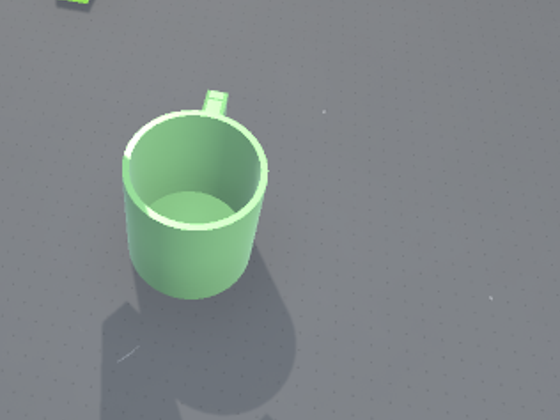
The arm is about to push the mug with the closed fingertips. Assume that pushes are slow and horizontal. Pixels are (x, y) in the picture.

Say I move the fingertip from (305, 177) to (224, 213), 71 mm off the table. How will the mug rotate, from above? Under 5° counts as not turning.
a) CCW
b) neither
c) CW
c

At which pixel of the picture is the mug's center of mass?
(194, 203)

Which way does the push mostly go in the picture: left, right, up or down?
left
